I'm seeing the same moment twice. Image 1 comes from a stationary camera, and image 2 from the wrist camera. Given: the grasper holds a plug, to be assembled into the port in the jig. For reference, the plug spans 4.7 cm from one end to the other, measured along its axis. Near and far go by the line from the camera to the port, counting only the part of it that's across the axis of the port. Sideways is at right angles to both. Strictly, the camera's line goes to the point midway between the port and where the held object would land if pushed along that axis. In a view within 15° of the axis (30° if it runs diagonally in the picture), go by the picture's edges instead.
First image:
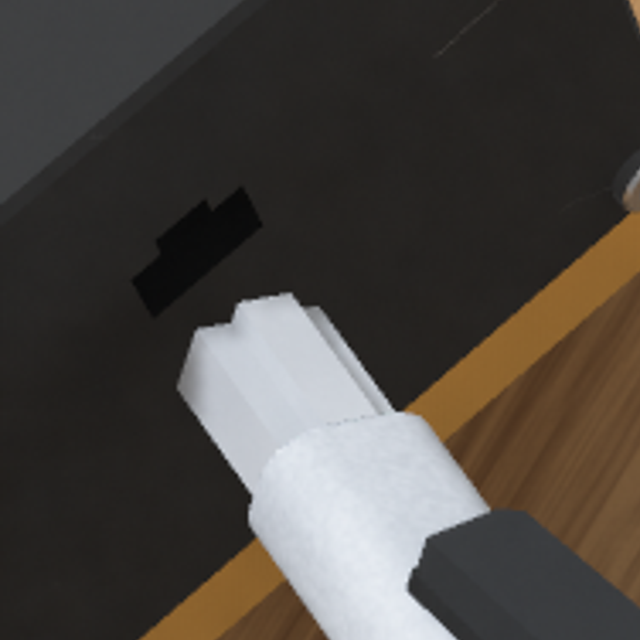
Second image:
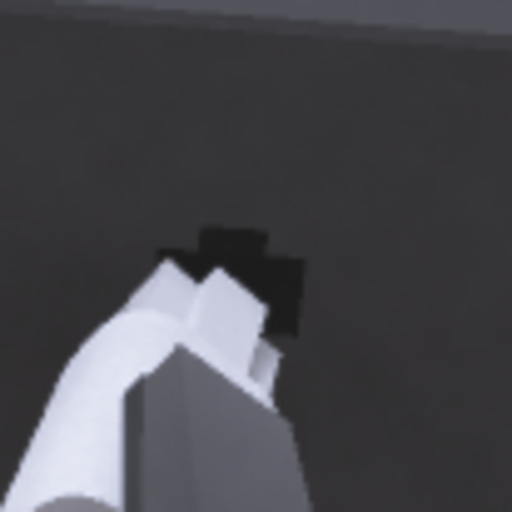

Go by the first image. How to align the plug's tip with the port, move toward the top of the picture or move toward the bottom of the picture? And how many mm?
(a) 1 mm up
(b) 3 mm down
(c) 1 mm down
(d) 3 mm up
d
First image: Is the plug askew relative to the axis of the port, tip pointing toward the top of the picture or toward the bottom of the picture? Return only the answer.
up
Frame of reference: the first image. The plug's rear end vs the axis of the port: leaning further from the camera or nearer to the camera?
nearer
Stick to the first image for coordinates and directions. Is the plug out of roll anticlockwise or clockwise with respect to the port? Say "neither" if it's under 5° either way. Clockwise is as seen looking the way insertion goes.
clockwise
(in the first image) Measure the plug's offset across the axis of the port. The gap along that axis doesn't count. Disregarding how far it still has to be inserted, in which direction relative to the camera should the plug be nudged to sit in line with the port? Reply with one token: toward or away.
away
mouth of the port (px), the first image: [197, 252]
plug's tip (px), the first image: [246, 344]
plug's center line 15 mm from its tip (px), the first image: [336, 470]
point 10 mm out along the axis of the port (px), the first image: [274, 326]
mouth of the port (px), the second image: [227, 292]
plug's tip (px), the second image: [197, 335]
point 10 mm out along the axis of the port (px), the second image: [232, 347]
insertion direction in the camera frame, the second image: [0.00, -0.46, 0.89]
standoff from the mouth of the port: 10 mm
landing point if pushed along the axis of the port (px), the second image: [194, 279]
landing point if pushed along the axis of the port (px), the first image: [168, 269]
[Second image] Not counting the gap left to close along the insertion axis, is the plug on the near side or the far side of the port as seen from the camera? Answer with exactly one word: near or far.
near
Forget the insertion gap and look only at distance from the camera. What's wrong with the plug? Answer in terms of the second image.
Too close to the camera.
